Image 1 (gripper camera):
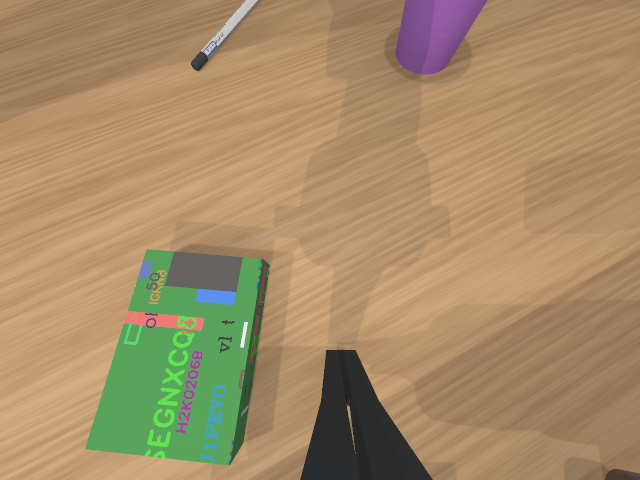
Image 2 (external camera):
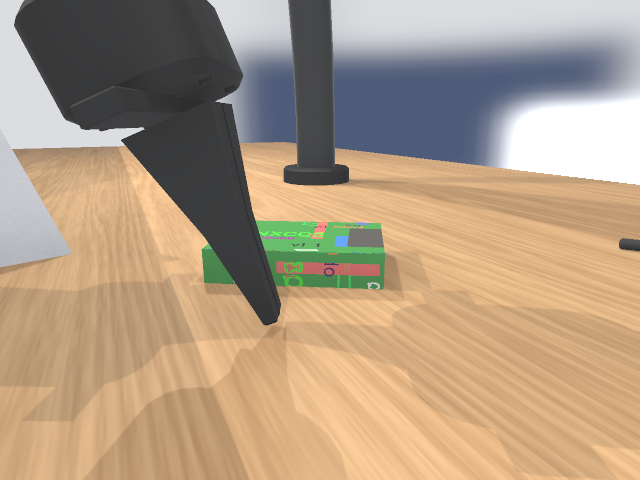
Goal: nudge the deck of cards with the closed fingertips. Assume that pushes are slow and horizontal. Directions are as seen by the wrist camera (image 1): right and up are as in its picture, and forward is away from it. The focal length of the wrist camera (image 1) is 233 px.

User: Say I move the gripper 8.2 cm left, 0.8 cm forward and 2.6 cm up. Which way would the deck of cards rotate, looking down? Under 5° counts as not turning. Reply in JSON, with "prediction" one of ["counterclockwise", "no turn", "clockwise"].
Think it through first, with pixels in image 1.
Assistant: The push goes from (340, 353) to (196, 301).
In image 1, it goes mostly left.
The center of mass is at (192, 341). Projected to the push's height, it's at (196, 340).
The push's line passes above the center of mass.
Pushing left, above the center of mass, turns it counterclockwise.
Answer: {"prediction": "counterclockwise"}
